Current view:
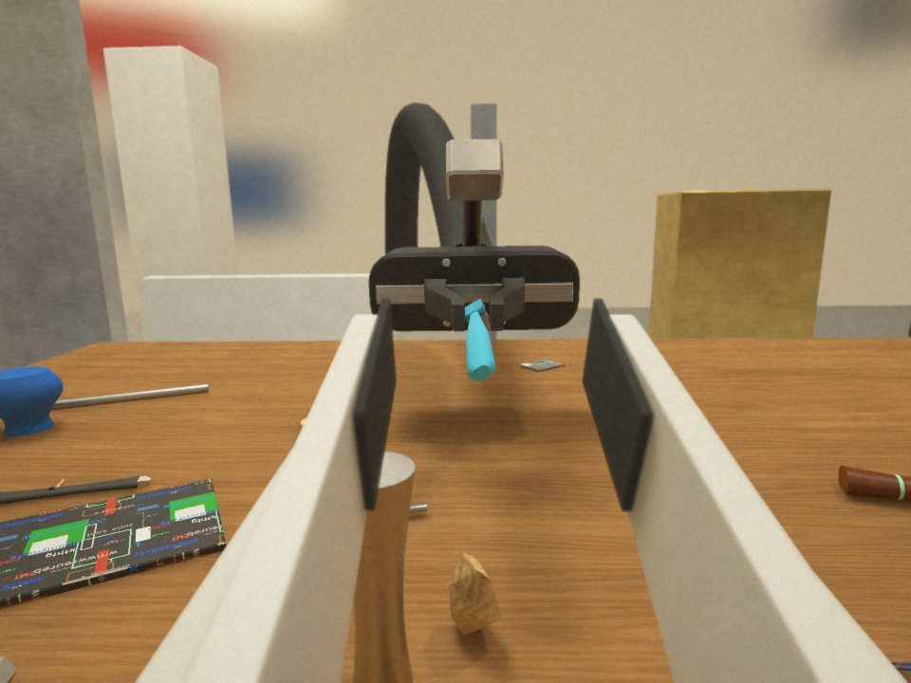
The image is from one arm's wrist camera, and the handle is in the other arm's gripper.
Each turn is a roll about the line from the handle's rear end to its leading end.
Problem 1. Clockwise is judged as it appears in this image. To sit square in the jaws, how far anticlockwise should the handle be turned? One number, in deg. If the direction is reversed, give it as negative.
-30
